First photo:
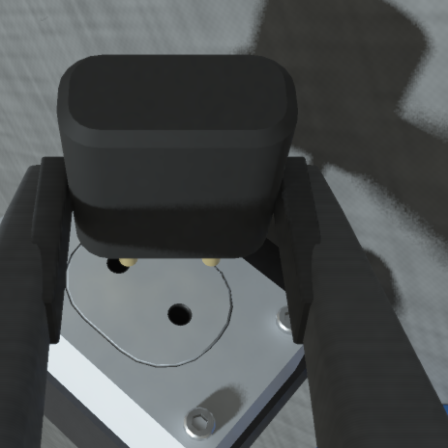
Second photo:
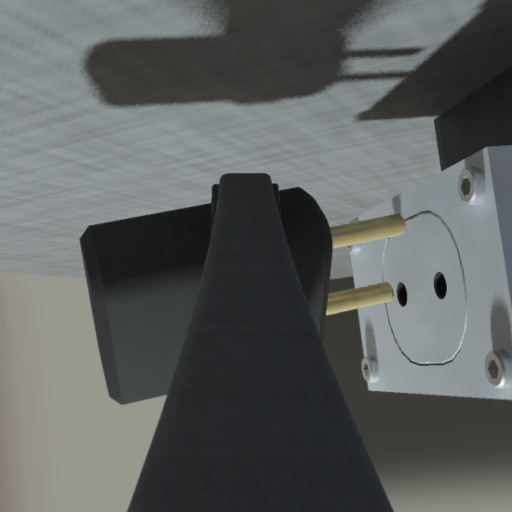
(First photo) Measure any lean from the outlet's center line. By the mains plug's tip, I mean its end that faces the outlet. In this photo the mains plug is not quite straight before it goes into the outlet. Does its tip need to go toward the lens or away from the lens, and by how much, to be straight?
Toward the lens, 5°

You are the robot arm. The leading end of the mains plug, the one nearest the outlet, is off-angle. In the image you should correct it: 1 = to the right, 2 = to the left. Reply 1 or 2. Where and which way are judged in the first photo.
2

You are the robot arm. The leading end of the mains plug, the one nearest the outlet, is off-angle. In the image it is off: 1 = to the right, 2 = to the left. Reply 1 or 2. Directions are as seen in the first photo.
1

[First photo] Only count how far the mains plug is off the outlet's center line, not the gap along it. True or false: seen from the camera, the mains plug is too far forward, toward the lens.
False

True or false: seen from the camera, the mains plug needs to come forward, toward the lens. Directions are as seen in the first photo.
True

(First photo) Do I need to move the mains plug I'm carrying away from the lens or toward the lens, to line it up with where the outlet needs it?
I need to move it toward the lens.

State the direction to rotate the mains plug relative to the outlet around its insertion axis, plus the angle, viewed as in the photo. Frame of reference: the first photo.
clockwise, 42°

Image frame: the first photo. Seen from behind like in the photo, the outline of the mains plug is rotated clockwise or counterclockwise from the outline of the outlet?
counterclockwise

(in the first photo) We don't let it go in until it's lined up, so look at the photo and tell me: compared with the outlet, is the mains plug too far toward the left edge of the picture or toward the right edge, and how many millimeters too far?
Toward the right edge, 3.6 mm

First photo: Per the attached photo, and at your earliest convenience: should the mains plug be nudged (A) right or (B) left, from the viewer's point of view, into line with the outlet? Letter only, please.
B
